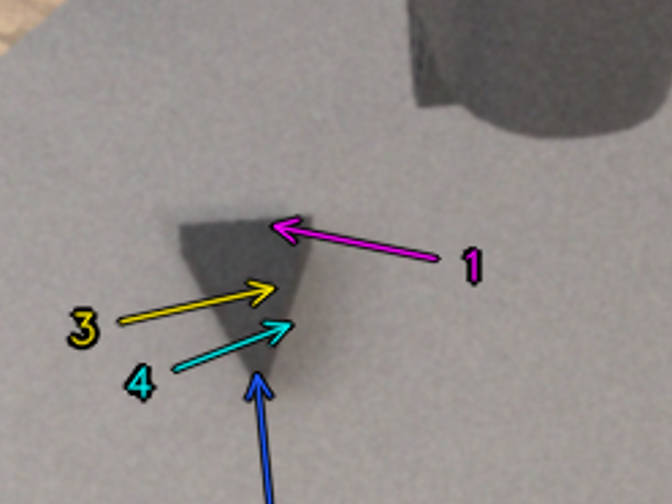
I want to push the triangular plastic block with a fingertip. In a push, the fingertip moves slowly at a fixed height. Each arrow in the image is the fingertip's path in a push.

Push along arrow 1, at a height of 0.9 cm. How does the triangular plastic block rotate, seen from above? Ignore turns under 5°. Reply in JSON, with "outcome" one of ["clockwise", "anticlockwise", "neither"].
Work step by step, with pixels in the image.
The push goes from (435, 258) to (275, 226).
In the image, it goes mostly left.
The center of mass is at (251, 281).
The push's line passes above the center of mass.
Pushing left, above the center of mass, turns it counterclockwise.
Answer: {"outcome": "anticlockwise"}
